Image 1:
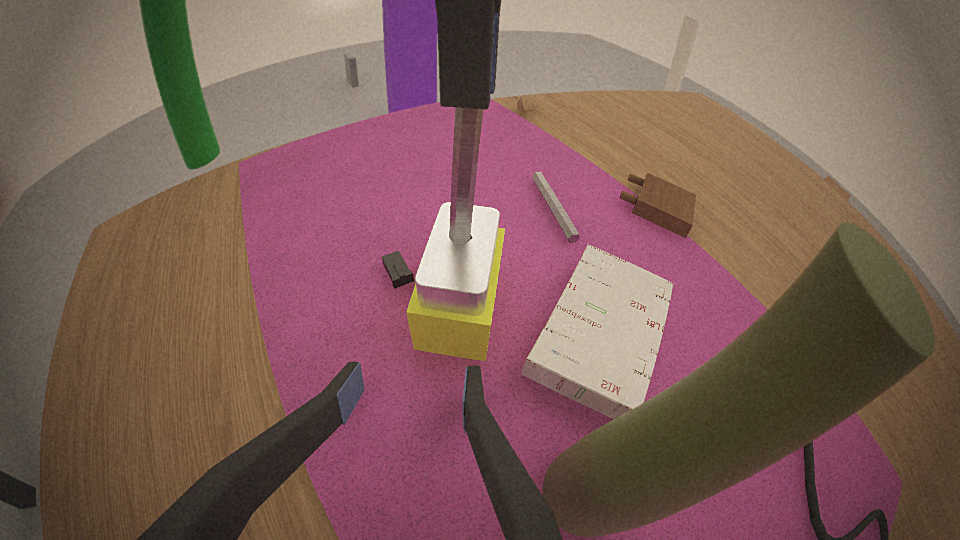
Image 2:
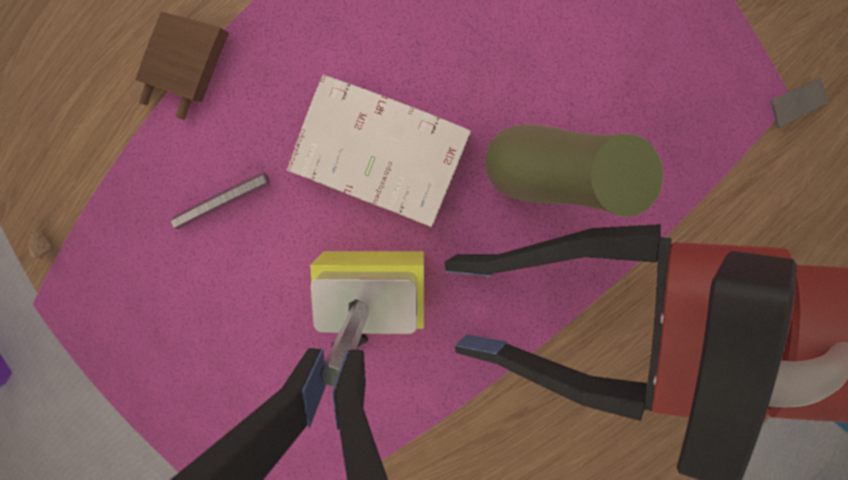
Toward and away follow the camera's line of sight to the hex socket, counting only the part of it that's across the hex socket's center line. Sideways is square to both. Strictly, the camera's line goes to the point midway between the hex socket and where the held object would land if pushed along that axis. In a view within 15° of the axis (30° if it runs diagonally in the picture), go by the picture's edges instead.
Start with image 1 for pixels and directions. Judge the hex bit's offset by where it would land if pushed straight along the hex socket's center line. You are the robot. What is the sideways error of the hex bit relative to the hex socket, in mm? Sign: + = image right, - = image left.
-1 mm
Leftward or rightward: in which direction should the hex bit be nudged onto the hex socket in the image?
Rightward
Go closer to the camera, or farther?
Farther.
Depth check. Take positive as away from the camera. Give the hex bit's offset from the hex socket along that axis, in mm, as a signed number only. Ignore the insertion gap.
-2
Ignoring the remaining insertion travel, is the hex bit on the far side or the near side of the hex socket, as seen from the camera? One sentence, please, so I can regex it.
It is on the near side.
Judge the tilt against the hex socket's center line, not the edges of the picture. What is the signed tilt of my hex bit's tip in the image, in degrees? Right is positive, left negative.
-2°
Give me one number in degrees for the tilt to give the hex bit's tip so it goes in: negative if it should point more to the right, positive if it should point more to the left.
-2°
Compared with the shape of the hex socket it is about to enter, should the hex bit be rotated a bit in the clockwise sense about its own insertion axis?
Yes
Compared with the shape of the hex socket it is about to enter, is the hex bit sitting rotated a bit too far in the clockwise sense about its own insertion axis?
No
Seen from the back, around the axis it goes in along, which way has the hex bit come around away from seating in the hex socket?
Counterclockwise
